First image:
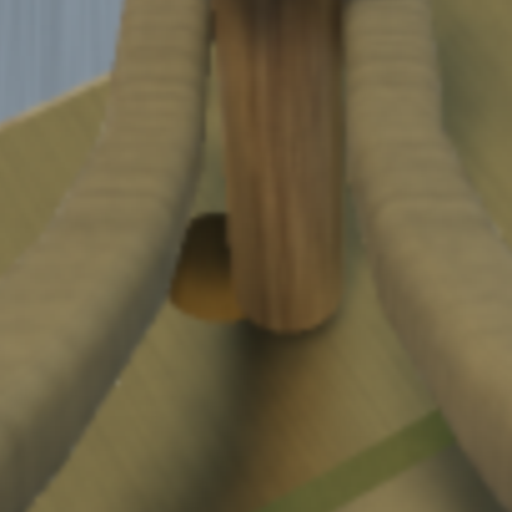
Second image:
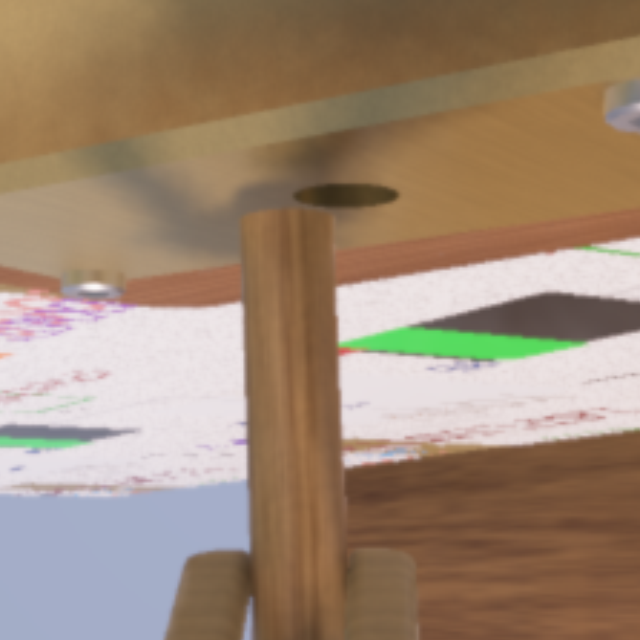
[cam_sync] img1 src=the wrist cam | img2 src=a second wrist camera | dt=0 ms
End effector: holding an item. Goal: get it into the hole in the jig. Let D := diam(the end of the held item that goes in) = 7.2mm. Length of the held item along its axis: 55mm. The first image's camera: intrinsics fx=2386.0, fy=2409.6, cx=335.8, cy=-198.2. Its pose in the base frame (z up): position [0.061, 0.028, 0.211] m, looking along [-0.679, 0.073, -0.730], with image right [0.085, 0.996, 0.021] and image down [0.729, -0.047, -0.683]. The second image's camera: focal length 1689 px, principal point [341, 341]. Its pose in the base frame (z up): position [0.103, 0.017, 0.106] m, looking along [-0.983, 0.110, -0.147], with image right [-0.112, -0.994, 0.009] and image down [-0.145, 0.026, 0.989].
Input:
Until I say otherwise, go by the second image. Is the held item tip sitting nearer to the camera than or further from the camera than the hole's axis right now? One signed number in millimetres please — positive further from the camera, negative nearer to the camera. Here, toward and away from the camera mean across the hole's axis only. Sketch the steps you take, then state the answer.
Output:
The second image: tip at [286, 219], hole at [346, 196]
The first image: tip at [288, 282], hole at [220, 266]
Let g be the gap along the axis, d the offset away from the second image's camera, and s the offset to the right in the second image
s ≈ -4.6 mm
In the second image it looks 1.7 mm out along the axis: 0.97 g + 0.23 d = 1.7
In the first image it looks -1.2 mm out along the axis: 0.53 g + 0.84 d + 0.08 s = -1.2
Solving: g = 2.3 mm, d = -2.5 mm
Final answer: -2.5
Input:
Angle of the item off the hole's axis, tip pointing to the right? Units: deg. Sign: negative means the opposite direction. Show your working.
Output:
Tip at [286, 219]
20 mm back along its center line: [295, 483]
If it were straight, that would be at [287, 484]
The difference has a component of 8.2 px to the right
At about 13.54 px/mm, that's 8.2 / 13.54 = 0.6 mm
Its tail end leans asin(0.6 / 20) = 2° that way, so its tip points to the left
Final answer: -2
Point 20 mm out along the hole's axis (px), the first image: [215, 81]
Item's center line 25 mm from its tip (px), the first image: [278, 42]
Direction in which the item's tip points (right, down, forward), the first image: [0.01, 0.68, 0.73]
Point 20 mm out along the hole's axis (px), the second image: [348, 454]
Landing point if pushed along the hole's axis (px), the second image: [286, 188]
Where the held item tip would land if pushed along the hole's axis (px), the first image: [288, 302]
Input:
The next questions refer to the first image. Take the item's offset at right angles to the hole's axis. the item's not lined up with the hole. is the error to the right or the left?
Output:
to the right
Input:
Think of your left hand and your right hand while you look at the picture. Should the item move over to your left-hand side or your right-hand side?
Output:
It should move over to the left-hand side.
